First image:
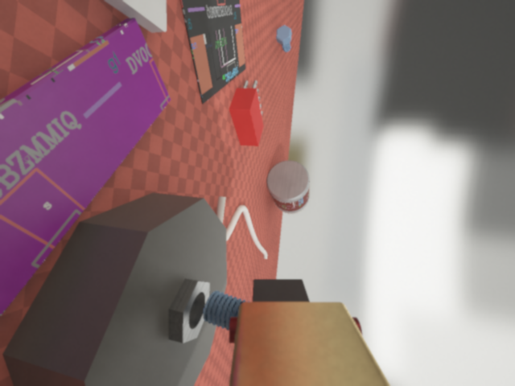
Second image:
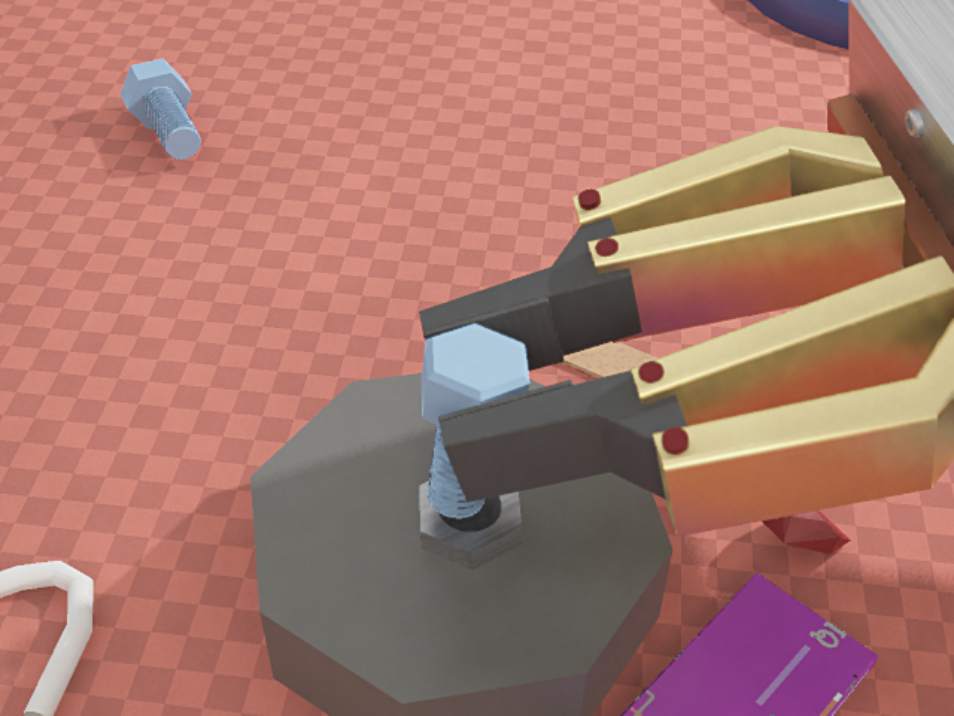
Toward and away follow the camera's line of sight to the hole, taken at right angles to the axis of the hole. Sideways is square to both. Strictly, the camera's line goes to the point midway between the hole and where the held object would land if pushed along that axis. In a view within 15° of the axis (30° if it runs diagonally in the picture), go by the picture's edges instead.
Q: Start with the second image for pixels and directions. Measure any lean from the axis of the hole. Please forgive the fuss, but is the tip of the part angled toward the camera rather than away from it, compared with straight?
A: Yes
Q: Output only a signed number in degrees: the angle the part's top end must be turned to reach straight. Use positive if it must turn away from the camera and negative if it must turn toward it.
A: -3.7
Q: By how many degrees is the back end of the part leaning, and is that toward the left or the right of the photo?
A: 6.2°, toward the right.
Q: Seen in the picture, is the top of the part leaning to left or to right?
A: right
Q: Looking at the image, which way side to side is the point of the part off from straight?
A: Left
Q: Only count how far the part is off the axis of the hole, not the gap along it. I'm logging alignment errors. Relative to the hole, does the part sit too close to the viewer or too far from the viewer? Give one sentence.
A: It sits too close to the viewer.
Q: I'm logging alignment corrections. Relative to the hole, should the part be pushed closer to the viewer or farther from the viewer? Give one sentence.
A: It should be pushed farther from the viewer.
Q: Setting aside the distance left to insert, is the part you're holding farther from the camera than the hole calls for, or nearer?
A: Nearer
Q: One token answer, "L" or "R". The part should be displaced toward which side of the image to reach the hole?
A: R
